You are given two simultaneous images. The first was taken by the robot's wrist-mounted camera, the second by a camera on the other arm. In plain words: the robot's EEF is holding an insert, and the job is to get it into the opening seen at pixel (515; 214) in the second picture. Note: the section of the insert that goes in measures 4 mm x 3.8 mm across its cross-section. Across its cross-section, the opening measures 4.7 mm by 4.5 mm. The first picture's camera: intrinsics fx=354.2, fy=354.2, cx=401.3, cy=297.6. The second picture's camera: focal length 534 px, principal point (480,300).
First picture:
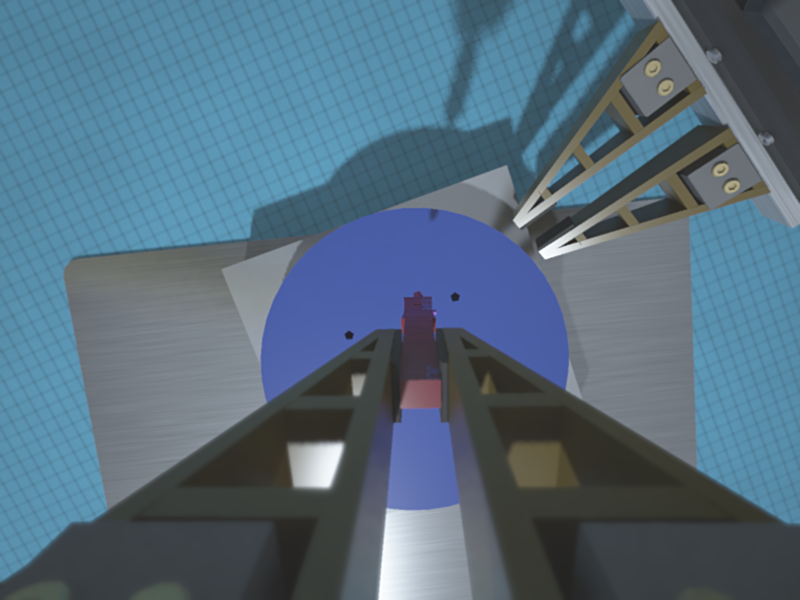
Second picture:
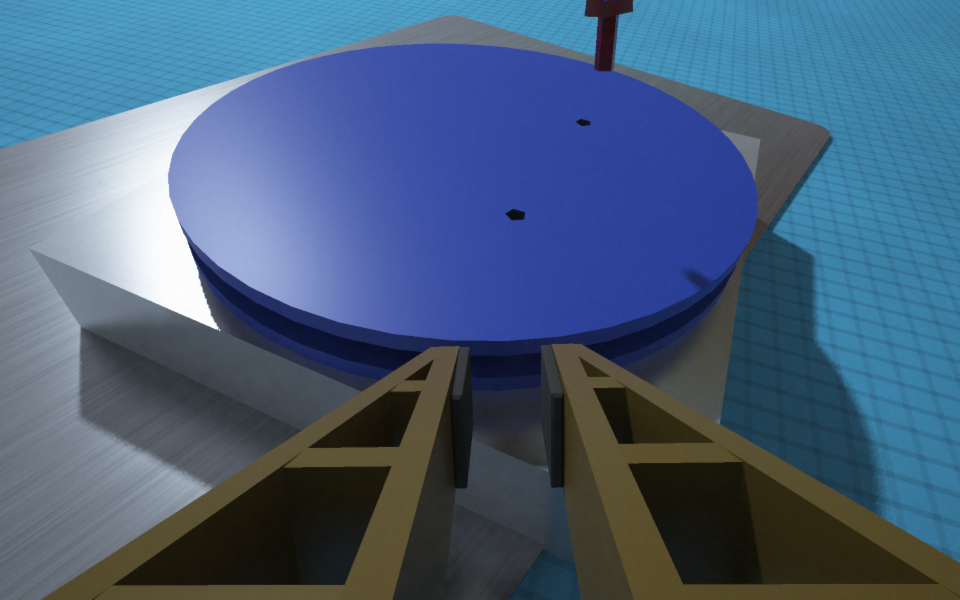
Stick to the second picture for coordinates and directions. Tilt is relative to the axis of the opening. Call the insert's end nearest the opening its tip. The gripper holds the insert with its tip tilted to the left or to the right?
The tip is tilted to the right.
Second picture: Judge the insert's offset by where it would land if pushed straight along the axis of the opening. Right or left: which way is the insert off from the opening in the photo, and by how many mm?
Right, 14 mm
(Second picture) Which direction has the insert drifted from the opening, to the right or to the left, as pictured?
It has drifted to the right.
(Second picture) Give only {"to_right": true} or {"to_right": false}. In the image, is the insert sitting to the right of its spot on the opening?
{"to_right": true}
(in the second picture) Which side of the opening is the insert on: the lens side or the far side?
the far side
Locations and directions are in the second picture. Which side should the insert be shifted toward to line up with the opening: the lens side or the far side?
the lens side
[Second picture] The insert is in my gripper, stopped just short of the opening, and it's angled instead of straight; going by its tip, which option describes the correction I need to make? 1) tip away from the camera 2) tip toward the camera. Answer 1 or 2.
1
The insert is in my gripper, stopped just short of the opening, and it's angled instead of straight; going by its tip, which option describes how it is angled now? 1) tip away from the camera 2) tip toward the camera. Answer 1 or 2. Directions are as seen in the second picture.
2
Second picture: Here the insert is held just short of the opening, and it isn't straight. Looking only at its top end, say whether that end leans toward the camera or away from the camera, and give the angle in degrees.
Away from the camera, 9°
